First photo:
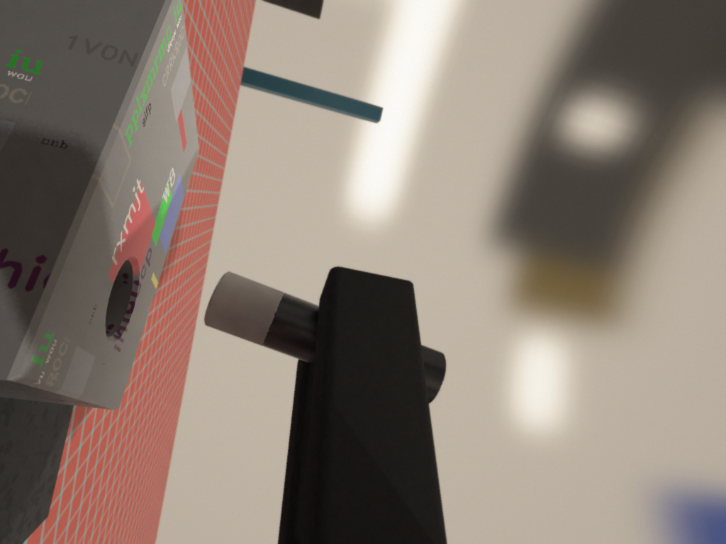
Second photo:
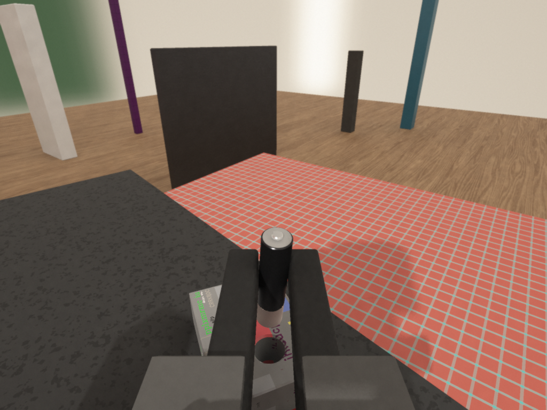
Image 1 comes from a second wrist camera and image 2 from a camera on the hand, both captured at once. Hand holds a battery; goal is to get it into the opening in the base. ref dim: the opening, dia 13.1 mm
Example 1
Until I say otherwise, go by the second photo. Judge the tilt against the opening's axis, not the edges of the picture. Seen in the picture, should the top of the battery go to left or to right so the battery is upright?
left
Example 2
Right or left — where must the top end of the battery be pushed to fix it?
It must be pushed to the left.
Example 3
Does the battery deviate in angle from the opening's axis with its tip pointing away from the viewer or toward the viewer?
Away
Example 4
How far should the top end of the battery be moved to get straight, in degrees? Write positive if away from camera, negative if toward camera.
+11°
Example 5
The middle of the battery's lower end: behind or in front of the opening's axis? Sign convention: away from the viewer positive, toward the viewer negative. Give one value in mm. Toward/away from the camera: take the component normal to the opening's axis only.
+4
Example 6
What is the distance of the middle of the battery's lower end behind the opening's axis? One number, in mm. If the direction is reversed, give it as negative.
+4
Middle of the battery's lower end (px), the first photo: (215, 297)
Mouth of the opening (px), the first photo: (123, 299)
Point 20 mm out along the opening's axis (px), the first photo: (244, 319)
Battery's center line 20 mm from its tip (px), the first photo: (319, 335)
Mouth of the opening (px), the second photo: (269, 348)
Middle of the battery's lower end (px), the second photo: (269, 316)
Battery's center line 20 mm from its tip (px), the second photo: (272, 284)
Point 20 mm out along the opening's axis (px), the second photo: (269, 312)
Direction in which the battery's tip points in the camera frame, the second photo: [-0.07, 0.79, 0.61]
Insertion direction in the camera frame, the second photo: [0.00, 0.89, 0.45]
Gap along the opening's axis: 14 mm
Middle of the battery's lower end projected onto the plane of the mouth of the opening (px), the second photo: (269, 341)
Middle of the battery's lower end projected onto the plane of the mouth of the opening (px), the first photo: (131, 282)
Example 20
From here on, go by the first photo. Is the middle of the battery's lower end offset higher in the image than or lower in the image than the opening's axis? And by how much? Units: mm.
3 mm higher
